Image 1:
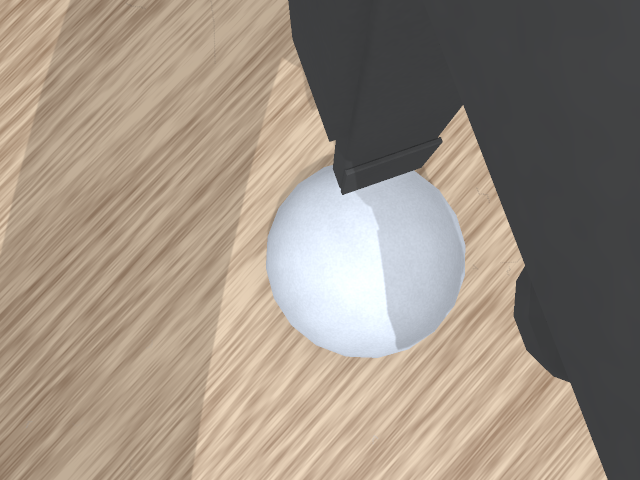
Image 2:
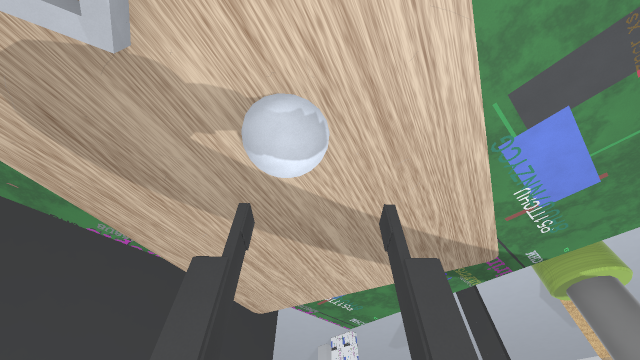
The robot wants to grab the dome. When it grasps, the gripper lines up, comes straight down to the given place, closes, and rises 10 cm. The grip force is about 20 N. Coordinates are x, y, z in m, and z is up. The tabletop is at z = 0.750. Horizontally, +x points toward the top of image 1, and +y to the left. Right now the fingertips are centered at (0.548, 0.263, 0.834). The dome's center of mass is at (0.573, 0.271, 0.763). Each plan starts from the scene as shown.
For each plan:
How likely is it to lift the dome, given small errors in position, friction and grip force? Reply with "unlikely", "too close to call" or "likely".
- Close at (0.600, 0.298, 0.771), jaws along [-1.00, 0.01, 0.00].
unlikely
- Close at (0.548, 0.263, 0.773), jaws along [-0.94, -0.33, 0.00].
unlikely
